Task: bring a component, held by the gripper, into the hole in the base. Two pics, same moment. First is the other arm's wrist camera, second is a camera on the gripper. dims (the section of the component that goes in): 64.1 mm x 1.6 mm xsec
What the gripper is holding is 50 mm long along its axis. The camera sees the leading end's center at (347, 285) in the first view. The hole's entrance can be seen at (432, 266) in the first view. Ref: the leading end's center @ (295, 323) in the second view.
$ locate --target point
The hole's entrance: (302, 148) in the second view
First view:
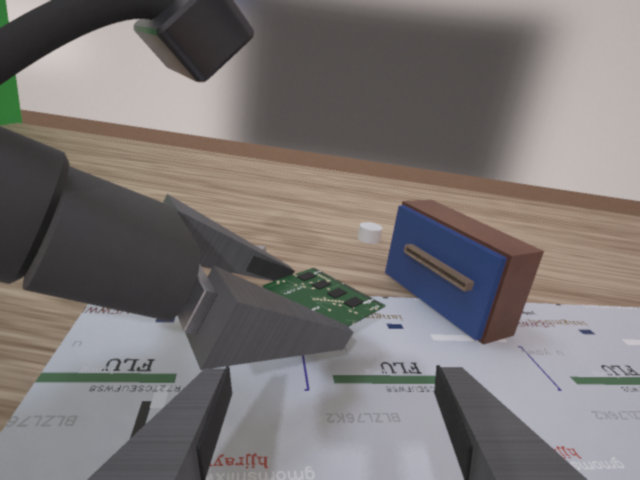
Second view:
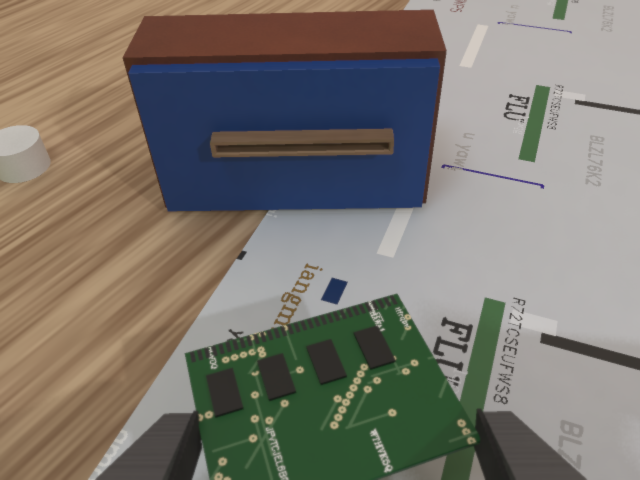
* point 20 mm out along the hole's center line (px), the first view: (413, 269)
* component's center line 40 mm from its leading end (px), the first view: (307, 302)
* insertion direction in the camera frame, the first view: [0.87, -0.08, 0.49]
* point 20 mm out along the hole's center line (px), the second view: (300, 181)
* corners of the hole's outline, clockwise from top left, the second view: (215, 146), (389, 143), (388, 150), (216, 153)
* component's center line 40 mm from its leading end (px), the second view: (342, 447)
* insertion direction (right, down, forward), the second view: [0.01, -0.70, 0.71]
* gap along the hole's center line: 78.3 mm
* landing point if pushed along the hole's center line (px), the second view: (303, 160)
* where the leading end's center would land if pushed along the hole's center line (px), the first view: (431, 272)
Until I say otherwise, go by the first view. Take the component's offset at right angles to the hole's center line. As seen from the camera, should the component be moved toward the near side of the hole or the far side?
near
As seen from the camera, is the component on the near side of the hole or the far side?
far
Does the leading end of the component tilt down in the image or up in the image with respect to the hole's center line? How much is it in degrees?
up, 9.3°
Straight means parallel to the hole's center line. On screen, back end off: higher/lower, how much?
Lower, 9.3°
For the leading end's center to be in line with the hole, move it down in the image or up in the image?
up
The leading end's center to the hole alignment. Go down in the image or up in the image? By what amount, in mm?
up, 4.7 mm
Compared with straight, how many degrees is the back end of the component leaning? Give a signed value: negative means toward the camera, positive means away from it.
-16.7°
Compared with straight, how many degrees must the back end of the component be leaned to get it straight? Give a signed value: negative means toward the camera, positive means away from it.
+16.7°
